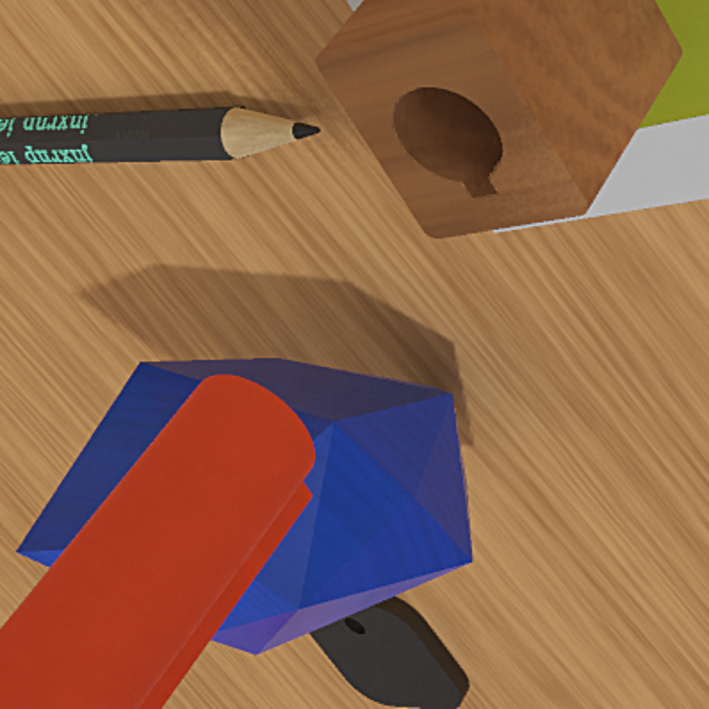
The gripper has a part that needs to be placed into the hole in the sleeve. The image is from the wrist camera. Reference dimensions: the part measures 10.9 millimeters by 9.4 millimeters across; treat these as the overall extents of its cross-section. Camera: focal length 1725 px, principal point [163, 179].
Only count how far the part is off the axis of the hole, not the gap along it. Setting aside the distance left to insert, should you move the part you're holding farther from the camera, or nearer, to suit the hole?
Farther
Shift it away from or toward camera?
Away
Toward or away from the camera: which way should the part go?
Away from the camera
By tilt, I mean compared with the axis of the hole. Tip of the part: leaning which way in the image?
Right
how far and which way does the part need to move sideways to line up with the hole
1 mm left
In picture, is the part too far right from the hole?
Yes
